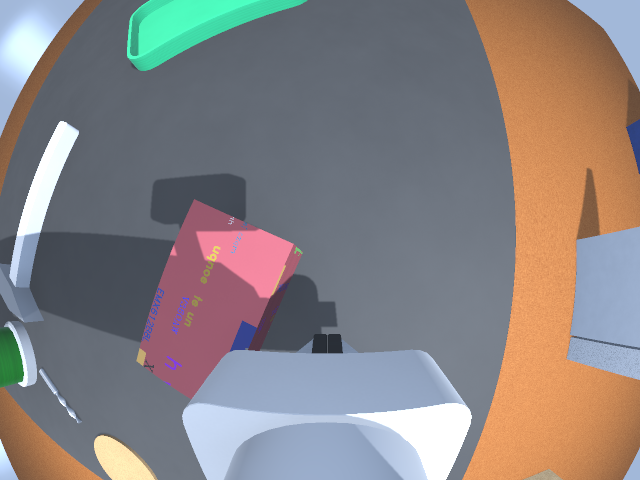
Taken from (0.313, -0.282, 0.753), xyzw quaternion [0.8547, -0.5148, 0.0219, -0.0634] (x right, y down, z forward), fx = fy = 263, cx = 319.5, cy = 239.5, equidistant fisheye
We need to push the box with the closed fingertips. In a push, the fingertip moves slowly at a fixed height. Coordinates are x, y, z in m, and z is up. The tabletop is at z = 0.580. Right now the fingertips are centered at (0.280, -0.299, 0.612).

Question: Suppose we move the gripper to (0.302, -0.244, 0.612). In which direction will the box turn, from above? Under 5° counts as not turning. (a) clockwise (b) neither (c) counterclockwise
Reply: c
